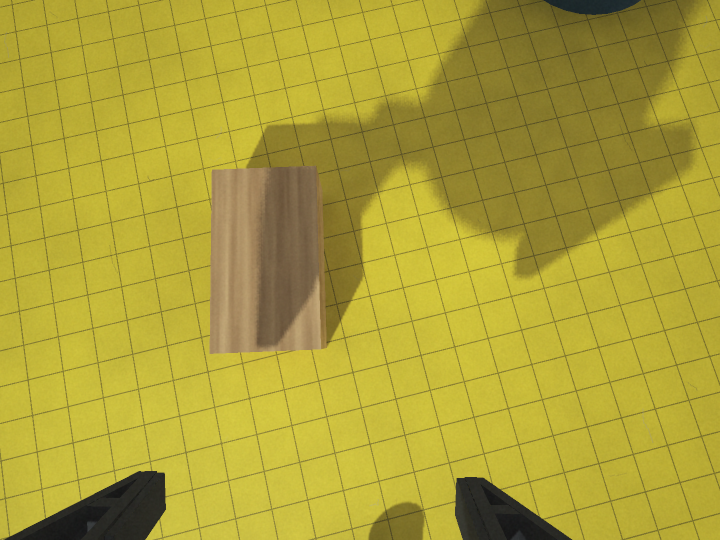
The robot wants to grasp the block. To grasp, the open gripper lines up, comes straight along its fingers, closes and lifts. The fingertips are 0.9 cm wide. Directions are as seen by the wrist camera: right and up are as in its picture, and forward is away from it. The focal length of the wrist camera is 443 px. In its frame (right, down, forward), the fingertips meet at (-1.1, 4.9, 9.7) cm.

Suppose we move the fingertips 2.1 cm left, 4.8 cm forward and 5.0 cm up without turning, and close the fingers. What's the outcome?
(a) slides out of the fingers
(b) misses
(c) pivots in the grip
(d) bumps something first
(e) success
e
